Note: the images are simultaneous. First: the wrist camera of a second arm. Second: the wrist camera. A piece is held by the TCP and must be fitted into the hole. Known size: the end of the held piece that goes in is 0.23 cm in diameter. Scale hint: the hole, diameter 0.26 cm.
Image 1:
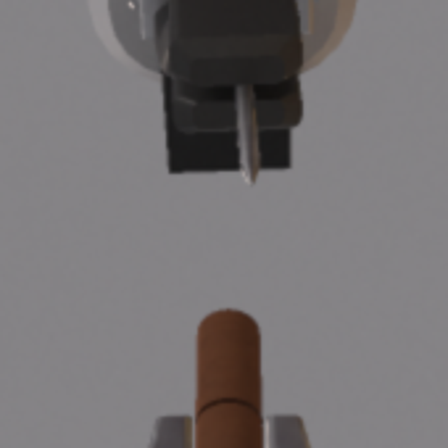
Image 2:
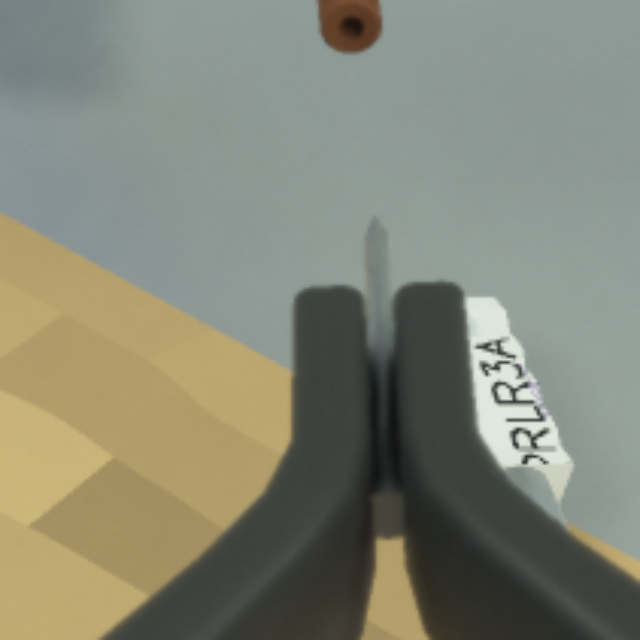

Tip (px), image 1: (251, 185)
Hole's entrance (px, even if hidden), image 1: (228, 331)
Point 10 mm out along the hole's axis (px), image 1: (228, 273)
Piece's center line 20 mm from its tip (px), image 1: (244, 92)
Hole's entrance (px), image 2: (351, 28)
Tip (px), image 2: (375, 216)
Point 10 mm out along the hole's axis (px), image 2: (357, 82)
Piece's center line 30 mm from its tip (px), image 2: (385, 440)
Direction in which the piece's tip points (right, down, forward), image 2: [-0.03, -0.69, 0.72]
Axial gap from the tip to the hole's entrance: 27.9 mm
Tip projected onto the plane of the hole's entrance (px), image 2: (356, 51)
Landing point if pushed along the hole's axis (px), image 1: (256, 334)

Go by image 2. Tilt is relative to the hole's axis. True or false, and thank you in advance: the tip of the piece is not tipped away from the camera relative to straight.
False

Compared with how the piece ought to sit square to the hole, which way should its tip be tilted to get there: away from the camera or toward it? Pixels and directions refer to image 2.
Toward it

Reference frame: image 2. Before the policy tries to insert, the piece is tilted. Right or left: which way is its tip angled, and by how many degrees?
Right, 2 degrees

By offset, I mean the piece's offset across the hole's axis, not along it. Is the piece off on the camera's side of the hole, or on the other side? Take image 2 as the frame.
the other side
